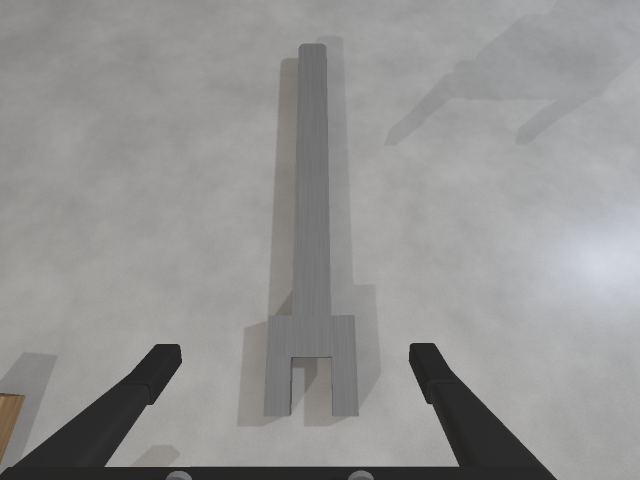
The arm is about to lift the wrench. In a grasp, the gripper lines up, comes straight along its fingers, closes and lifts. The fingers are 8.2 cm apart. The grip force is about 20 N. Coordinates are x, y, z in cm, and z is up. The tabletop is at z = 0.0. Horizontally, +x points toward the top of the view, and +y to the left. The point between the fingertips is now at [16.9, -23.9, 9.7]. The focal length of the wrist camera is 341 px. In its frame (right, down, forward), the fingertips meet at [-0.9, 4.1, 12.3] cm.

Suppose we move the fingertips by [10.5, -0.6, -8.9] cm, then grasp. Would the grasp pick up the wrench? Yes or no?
Yes

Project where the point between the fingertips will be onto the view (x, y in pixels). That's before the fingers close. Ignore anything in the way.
[316, 207]

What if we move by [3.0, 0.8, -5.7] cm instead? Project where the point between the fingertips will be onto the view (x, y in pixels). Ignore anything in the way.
[289, 302]

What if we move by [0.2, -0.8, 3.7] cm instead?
[316, 337]

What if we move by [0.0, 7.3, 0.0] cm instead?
[93, 353]

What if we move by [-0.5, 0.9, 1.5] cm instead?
[261, 368]
